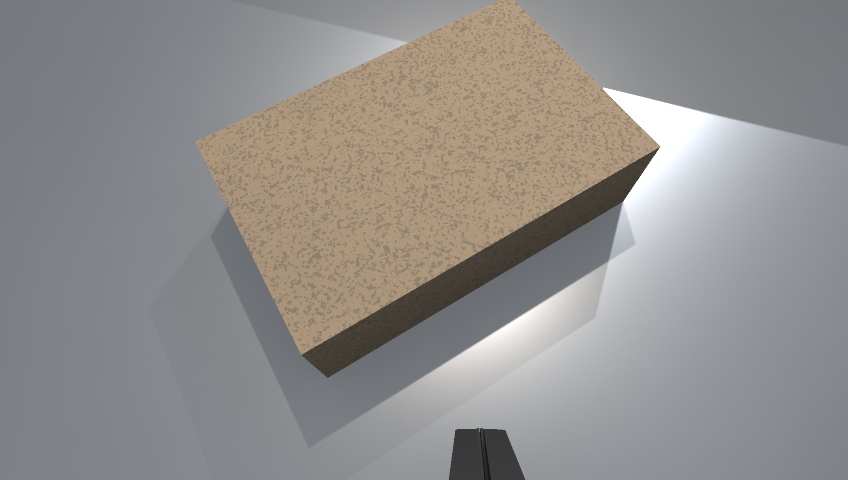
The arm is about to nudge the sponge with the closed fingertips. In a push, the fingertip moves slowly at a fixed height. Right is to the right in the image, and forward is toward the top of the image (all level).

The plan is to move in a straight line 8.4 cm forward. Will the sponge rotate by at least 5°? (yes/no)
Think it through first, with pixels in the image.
The push goes from [479, 434] to [466, 145].
In the image, it goes mostly up.
The center of mass is at [425, 173].
The push's line passes right of the center of mass.
Pushing up, right of the center of mass, turns it counterclockwise.
Answer: yes
